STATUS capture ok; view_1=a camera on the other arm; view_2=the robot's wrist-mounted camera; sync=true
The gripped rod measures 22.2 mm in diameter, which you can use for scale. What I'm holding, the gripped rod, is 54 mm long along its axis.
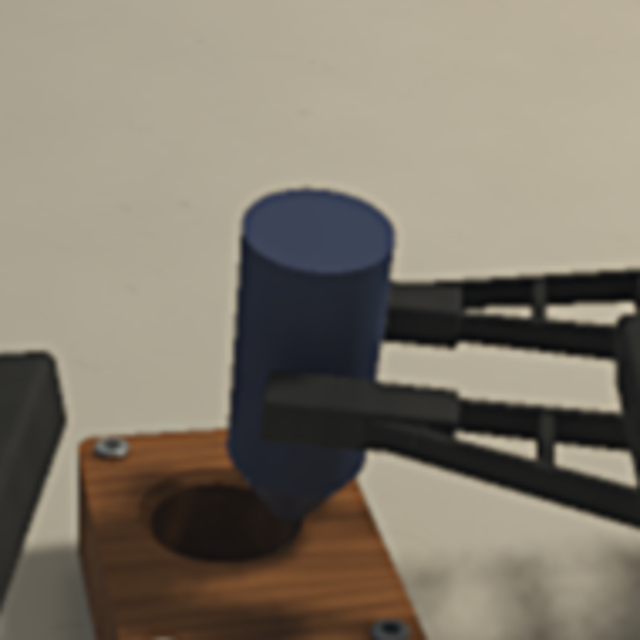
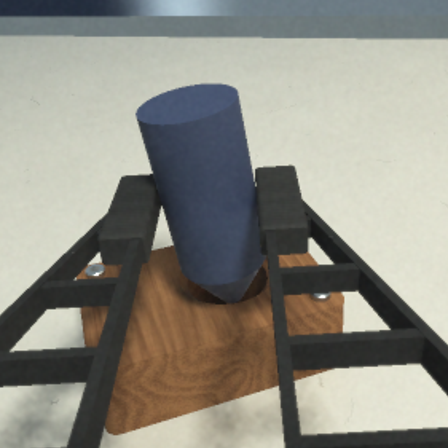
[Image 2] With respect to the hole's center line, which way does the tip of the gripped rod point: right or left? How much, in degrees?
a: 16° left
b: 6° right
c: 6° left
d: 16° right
b
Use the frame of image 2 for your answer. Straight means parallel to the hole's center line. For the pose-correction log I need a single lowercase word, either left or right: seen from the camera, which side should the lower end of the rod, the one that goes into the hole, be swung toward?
left
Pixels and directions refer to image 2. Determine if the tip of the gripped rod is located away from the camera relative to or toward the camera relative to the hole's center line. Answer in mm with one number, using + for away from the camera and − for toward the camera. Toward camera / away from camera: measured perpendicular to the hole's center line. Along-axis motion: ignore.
-11.1
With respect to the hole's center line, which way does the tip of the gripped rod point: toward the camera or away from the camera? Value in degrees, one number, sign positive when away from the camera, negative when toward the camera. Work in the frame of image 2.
1
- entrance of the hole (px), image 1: [221, 513]
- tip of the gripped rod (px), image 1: [290, 511]
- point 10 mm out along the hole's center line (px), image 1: [223, 461]
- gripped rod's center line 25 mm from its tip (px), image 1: [302, 389]
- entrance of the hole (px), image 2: [226, 273]
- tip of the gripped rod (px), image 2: [232, 296]
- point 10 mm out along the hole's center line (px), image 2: [223, 243]
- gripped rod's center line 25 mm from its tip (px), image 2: [214, 216]
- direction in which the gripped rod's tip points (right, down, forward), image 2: [0.17, 0.84, 0.52]
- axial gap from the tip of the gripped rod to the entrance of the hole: 0.4 mm
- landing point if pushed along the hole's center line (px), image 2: [233, 298]
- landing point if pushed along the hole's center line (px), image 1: [290, 514]
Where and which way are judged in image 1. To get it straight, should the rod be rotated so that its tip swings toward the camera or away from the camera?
Toward the camera
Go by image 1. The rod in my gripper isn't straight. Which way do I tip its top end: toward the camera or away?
Away from the camera.
